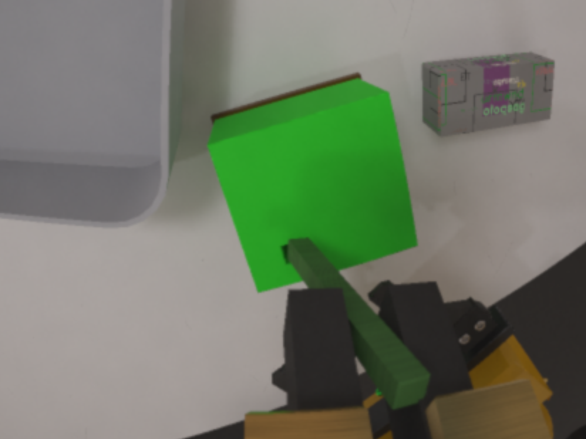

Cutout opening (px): (294, 252)
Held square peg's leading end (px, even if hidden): (297, 247)
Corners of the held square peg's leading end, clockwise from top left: (289, 239), (306, 238), (306, 254), (288, 256)
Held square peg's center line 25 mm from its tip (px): (320, 276)
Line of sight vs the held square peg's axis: 29°
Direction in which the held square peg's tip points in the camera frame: [-0.18, -0.17, 0.97]
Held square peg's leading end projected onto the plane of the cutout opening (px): (296, 243)
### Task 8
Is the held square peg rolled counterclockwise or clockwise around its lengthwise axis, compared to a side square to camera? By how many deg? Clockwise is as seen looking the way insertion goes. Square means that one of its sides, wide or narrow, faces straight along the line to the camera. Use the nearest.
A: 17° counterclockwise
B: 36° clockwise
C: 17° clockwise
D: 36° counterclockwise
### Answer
B
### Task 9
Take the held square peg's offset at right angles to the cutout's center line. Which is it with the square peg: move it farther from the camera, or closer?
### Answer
Move it farther from the camera, 4 mm.
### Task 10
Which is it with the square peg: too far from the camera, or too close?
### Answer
Too close to the camera, 4 mm.
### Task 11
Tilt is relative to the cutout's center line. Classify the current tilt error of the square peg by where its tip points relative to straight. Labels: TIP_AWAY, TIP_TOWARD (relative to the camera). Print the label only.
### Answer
TIP_AWAY
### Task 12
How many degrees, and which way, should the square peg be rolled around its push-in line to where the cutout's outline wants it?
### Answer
17° counterclockwise.
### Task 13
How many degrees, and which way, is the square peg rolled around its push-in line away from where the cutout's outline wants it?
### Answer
17° clockwise.
